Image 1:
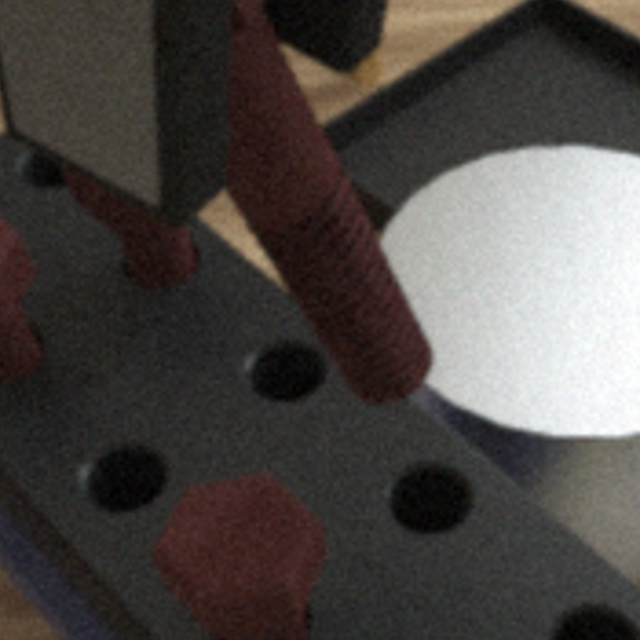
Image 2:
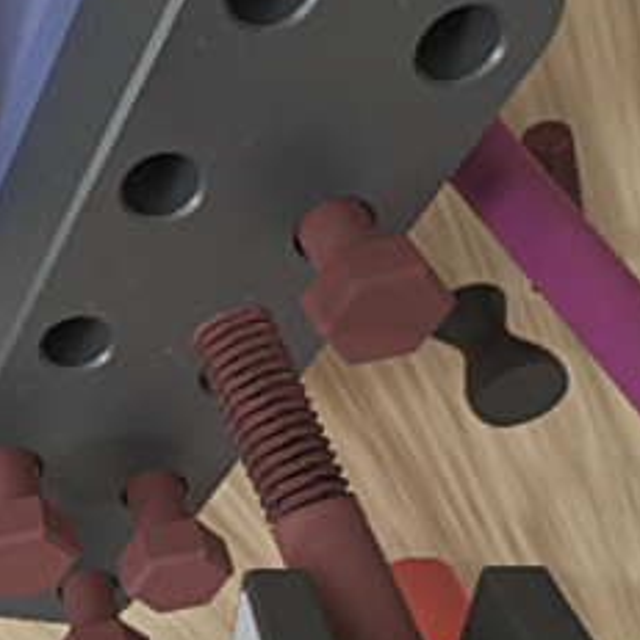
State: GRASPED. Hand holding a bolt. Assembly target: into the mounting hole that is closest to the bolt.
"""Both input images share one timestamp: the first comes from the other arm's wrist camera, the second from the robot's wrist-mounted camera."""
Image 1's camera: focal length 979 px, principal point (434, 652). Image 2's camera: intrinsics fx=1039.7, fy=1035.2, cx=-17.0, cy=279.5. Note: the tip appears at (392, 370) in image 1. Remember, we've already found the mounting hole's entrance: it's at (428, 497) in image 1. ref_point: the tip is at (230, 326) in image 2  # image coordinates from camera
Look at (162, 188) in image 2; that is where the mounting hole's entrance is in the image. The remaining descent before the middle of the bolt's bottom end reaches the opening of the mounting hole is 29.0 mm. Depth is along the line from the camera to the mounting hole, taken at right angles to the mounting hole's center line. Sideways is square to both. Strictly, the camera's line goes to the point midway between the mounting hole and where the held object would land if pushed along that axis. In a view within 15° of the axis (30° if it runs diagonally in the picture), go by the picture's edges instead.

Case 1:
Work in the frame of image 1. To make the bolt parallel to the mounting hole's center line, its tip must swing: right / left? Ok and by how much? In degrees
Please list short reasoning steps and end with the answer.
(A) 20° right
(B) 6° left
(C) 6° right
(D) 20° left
Tip at (392, 370)
30 mm back along its center line: (282, 175)
If it were straight, that would be at (381, 159)
The difference has a component of 100.9 px left
At about 9.82 px/mm, that's 100.9 / 9.82 = 10.3 mm
Its tail end leans asin(10.3 / 30) = 20° that way, so its tip points right
Answer: D
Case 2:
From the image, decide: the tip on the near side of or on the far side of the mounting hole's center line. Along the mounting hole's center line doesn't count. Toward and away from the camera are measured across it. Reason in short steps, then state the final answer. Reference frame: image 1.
Image 1: tip at (392, 370), mounting hole at (428, 497)
Image 2: tip at (230, 326), mounting hole at (162, 188)
Let g be the gap along the axis, d the offset away from image 1's camera, and s the offset to the right in image 1
s ≈ -4.5 mm
In image 1 it looks 16.2 mm out along the axis: 0.59 g + 0.81 d + 0.02 s = 16.2
In image 2 it looks 1.5 mm across the axis (right is positive): -0.99 d - 0.1 s = 1.5
Solving: g = 29.1 mm, d = -1.1 mm
Answer: near side
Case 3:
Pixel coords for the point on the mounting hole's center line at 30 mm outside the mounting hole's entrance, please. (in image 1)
(427, 358)
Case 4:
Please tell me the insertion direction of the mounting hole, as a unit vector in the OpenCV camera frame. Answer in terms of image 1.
[0.00, 0.45, 0.89]
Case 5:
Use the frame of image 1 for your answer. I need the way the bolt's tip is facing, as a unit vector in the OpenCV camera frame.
[0.34, 0.43, 0.84]
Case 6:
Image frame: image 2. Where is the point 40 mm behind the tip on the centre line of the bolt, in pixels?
(354, 607)
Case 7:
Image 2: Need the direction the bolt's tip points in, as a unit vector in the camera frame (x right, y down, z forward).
[-0.25, -0.83, 0.50]
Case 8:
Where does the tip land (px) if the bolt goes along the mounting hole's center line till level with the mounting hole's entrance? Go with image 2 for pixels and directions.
(179, 205)
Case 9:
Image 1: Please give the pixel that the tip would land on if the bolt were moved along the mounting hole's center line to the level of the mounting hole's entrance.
(399, 503)
